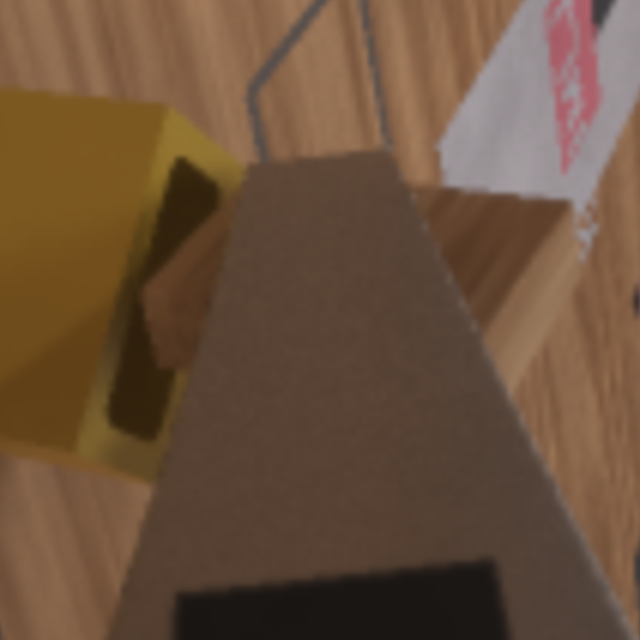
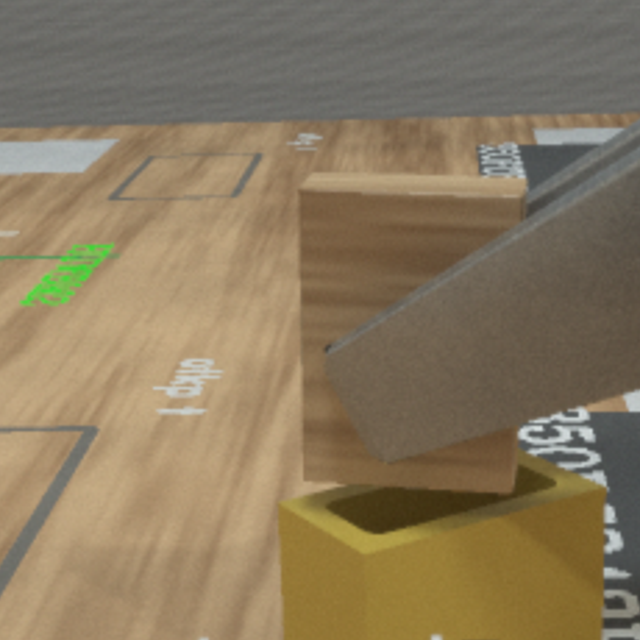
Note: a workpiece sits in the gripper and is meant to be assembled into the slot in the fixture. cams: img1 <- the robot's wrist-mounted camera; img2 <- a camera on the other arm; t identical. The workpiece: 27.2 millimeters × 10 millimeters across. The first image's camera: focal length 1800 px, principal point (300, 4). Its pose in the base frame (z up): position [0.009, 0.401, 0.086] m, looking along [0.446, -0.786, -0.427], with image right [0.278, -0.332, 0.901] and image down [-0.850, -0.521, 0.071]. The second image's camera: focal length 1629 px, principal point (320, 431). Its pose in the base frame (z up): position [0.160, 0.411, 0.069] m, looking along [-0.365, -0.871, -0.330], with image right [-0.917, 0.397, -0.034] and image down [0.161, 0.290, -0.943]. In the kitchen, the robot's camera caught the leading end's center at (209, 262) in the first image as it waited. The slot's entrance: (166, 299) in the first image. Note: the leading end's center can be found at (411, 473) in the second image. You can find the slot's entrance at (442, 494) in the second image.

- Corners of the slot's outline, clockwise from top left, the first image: (175, 150), (223, 187), (157, 447), (101, 423)
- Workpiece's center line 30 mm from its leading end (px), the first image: (458, 296)
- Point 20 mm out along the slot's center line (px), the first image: (328, 325)
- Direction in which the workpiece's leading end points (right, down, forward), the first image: [-0.88, -0.05, 0.46]
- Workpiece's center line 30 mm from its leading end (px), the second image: (413, 251)
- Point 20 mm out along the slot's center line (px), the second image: (440, 350)
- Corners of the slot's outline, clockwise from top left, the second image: (317, 504), (503, 456), (564, 484), (373, 537)
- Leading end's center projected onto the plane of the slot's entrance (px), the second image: (411, 502)
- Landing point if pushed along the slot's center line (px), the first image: (177, 257)
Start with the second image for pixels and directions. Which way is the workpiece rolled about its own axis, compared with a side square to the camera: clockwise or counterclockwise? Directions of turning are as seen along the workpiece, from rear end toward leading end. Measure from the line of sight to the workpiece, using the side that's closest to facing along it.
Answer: Clockwise
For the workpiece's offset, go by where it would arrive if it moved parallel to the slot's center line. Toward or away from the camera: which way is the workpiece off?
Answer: Toward the camera
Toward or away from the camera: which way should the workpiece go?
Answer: Away from the camera
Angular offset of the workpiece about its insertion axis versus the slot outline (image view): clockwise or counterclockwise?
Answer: clockwise
